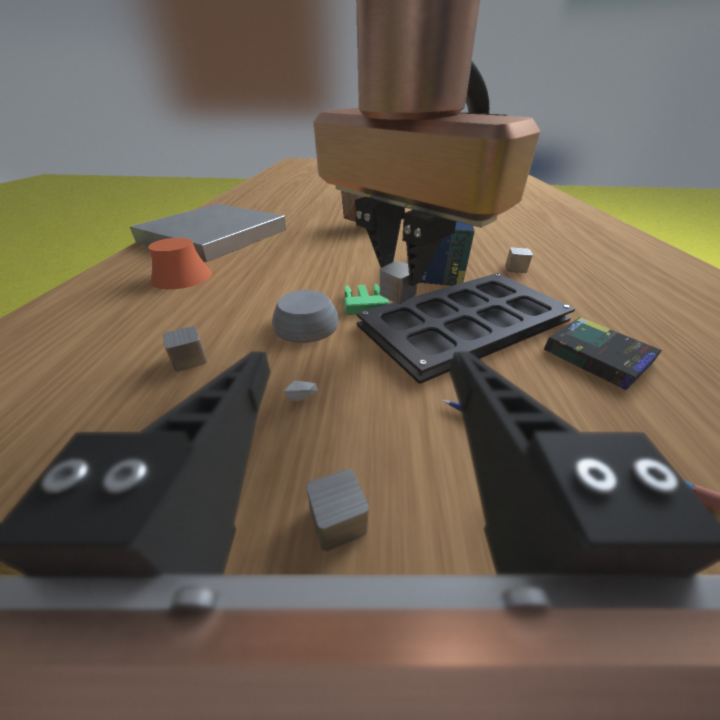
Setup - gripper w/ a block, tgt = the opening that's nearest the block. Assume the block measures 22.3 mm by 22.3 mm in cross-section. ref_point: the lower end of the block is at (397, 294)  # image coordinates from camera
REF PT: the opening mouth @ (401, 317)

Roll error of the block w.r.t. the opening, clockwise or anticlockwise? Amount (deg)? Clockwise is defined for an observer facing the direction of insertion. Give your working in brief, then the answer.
Across its leading end, its midline runs from (387, 289) to (408, 299)
Matched to the opening, that would run from (389, 288) to (406, 300)
So it's rolled about 14° anticlockwise
Answer: 14 degrees anticlockwise
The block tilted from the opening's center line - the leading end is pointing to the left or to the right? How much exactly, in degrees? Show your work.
Leading end at (397, 294)
20 mm back along its center line: (399, 270)
If it were straight, that would be at (399, 270)
The difference has a component of 0.7 px to the left
At about 1.34 px/mm, that's 0.7 / 1.34 = 0.5 mm
Its tail end leans asin(0.5 / 20) = 1° that way, so its leading end points to the right
Answer: 1 degree right
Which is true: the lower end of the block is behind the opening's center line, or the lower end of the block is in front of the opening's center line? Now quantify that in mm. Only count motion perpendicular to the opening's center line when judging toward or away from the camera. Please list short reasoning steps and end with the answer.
Leading end at (397, 294), opening at (401, 317)
Gap along the axis ≈ 23.7 mm
Pushed straight in, it lands at (395, 320)
Its miss has a component of 2.9 px toward the viewer
Scale that way ≈ 0.62 px/mm
Offset = 2.9 / 0.62 = 4.7 mm
Answer: 4.7 mm in front
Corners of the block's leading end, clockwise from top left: (377, 294), (396, 284), (417, 294), (399, 305)
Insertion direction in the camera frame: [-0.01, 0.79, 0.62]
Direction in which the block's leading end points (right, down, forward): [0.03, 0.75, 0.66]
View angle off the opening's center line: 60 degrees
